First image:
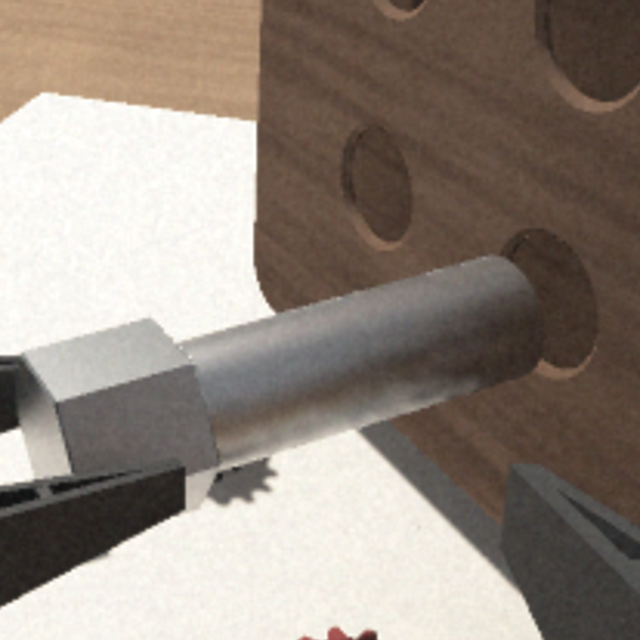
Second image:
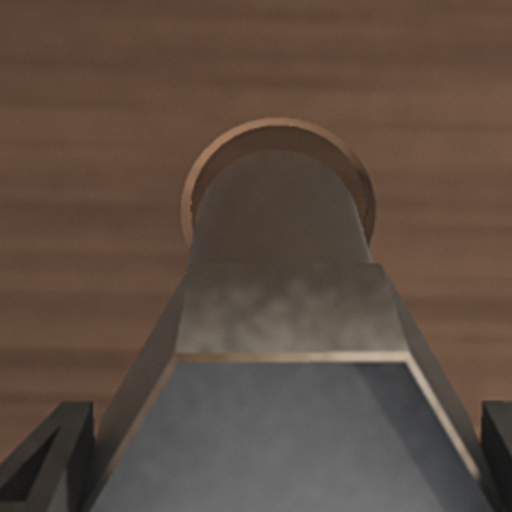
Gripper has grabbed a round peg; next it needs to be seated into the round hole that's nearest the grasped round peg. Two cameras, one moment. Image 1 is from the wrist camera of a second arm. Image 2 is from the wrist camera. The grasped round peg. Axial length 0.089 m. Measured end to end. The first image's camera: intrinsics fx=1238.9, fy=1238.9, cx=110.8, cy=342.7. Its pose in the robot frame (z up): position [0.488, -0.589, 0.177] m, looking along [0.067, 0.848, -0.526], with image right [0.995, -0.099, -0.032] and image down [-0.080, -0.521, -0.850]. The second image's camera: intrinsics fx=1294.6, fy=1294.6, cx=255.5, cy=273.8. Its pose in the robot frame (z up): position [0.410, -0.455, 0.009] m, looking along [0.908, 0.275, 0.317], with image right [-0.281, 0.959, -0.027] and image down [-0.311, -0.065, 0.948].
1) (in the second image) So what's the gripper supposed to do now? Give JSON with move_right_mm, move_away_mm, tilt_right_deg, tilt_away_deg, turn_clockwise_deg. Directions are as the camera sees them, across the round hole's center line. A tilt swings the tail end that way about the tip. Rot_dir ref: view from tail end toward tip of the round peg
{"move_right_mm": 0.3, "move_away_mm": 0.2, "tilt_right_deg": 0, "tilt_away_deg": 2, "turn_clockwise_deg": 0}
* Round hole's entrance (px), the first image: [543, 304]
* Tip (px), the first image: [503, 316]
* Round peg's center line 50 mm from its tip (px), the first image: [259, 388]
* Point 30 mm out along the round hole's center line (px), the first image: [405, 340]
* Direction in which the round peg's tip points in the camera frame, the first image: [0.92, -0.25, 0.29]
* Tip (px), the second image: [277, 230]
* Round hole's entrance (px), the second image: [278, 213]
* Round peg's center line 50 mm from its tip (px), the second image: [282, 354]
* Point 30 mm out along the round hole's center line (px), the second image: [281, 279]
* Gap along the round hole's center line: 9 mm
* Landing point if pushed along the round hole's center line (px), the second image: [276, 212]
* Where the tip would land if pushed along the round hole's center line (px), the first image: [544, 305]
